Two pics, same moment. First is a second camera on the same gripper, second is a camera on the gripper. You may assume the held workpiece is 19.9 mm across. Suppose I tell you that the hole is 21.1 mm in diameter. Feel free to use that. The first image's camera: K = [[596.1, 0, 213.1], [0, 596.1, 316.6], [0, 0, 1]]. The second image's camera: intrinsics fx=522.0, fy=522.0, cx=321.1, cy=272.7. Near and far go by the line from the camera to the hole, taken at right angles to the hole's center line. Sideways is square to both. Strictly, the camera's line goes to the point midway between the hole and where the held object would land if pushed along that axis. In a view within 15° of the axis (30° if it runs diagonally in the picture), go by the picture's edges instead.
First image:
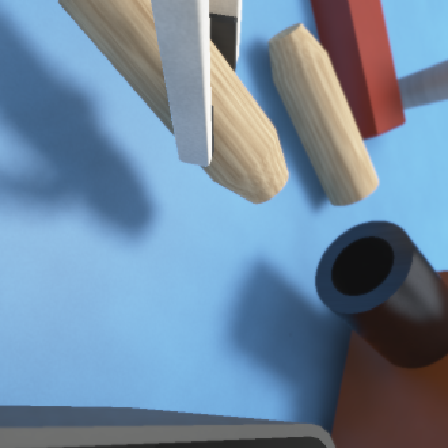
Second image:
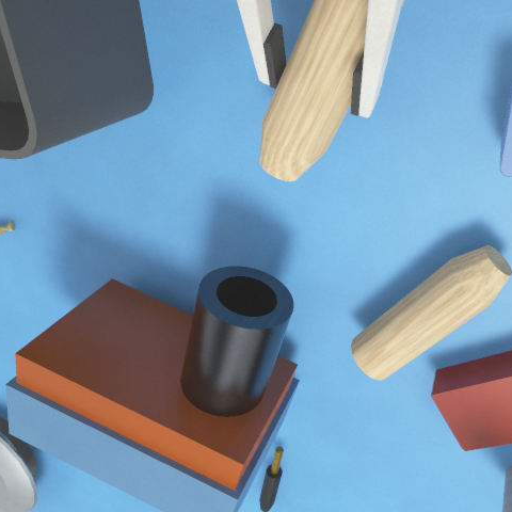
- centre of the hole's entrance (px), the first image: (361,265)
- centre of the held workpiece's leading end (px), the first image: (268,186)
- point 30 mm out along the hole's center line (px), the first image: (312,212)
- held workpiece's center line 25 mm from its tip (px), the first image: (210,113)
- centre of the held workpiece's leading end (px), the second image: (278,169)
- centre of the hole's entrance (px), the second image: (247,295)
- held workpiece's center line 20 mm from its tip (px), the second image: (307,108)
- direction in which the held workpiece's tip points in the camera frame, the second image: [-0.44, 0.73, 0.52]
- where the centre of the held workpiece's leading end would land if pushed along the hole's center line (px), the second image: (246,288)
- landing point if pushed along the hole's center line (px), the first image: (351,271)
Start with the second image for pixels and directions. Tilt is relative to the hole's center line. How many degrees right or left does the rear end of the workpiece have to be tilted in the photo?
10° left.
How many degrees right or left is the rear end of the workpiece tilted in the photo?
10° right.
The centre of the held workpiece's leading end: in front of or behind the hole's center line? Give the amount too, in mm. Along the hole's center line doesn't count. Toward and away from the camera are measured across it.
4 mm behind
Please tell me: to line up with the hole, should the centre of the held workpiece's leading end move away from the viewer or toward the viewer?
toward
